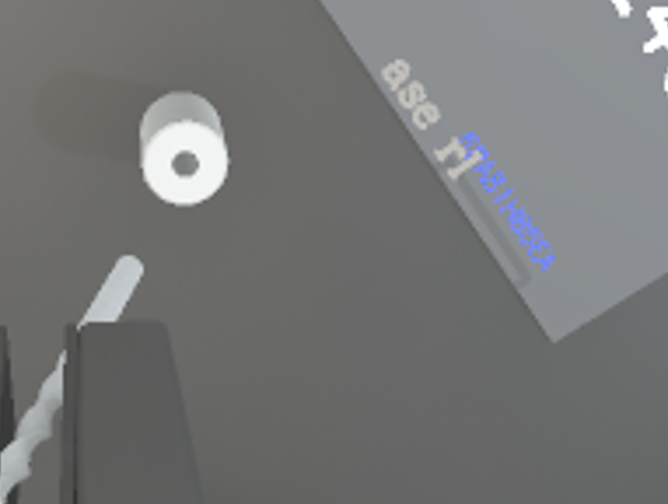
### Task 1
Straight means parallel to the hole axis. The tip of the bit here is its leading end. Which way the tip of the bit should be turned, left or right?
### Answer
It should be turned to the left.

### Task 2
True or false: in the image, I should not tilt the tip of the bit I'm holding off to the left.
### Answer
False

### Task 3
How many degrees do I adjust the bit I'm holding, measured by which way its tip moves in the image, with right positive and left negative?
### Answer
-12°

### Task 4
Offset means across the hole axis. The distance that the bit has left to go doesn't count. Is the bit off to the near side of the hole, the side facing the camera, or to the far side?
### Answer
far

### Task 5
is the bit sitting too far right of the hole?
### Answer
no

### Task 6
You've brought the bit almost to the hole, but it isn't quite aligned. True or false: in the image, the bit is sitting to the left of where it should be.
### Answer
True

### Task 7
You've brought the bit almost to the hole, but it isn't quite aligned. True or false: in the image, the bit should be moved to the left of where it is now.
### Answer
False
